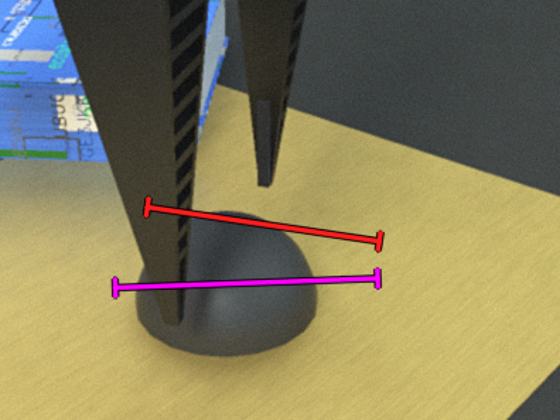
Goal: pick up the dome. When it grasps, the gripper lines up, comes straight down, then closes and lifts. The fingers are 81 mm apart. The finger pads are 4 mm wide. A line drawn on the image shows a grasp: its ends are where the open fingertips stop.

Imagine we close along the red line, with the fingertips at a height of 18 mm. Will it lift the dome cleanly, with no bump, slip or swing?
No.
